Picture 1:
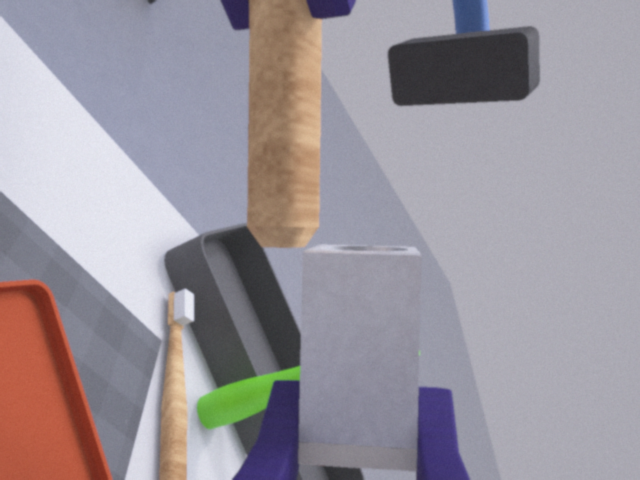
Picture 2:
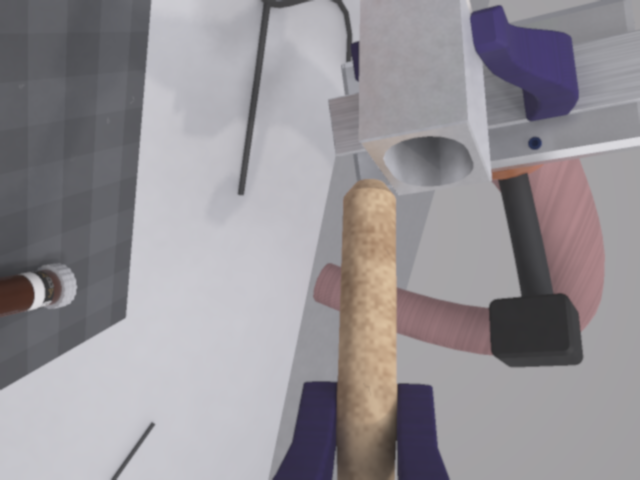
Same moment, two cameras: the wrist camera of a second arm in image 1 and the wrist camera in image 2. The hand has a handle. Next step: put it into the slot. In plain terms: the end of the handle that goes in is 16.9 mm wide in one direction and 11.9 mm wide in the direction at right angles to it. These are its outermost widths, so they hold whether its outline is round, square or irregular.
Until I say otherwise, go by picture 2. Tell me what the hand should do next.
Turn the handle 17° anticlockwise, as seen from its tail end. Move the handle 13.1 mm to the right and 11.2 mm nearer to the camera. Then slide it straight in.
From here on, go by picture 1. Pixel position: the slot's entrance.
(364, 248)
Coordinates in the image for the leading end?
(283, 246)
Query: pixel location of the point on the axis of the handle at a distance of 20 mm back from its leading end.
(284, 145)
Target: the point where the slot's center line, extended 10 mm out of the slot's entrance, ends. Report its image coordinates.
(365, 199)
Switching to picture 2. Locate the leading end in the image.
(370, 188)
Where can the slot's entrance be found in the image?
(429, 163)
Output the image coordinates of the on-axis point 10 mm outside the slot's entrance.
(430, 206)
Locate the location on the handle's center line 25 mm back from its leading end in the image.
(368, 292)
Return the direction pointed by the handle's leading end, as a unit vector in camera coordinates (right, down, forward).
[0.04, -0.93, 0.38]
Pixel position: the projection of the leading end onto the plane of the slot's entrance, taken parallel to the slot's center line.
(370, 188)
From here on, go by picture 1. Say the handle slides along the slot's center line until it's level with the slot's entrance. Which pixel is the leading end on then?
(283, 247)
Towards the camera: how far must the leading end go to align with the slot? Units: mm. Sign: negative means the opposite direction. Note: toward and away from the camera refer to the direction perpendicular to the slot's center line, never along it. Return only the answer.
-5.3
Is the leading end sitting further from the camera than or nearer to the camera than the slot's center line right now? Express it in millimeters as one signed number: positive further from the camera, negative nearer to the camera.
-5.3
